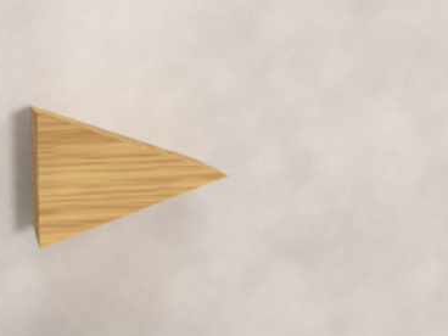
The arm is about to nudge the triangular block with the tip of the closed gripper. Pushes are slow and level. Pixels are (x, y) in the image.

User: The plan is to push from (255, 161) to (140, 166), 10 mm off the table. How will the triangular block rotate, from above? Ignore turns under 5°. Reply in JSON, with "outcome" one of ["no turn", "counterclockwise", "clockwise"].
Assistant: {"outcome": "no turn"}
